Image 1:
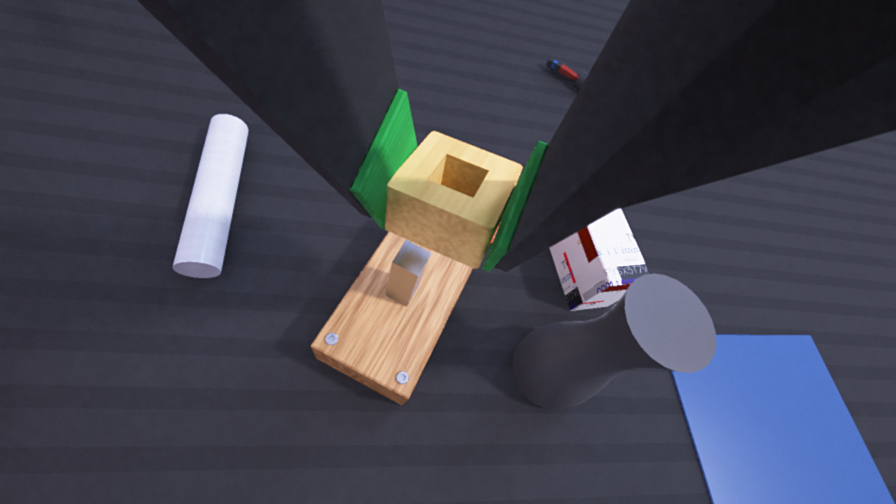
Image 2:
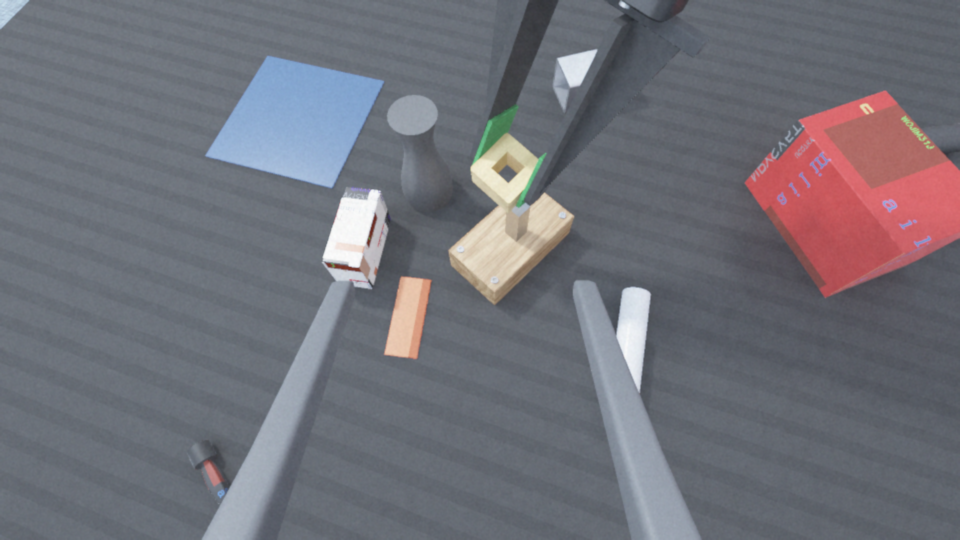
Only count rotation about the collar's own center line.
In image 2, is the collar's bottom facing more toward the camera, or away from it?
Away

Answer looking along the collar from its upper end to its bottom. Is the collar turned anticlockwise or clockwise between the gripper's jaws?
Clockwise

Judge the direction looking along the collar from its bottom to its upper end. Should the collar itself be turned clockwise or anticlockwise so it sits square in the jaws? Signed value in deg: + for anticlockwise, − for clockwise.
-4

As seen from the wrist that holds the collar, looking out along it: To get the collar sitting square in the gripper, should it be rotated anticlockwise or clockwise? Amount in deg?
4° anticlockwise
